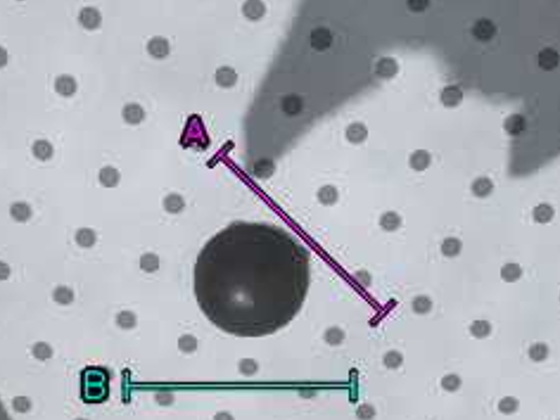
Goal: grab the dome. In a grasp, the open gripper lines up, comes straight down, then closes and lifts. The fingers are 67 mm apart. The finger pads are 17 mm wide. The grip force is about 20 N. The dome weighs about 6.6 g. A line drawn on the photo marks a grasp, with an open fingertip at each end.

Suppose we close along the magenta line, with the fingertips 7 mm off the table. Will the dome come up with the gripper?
No.
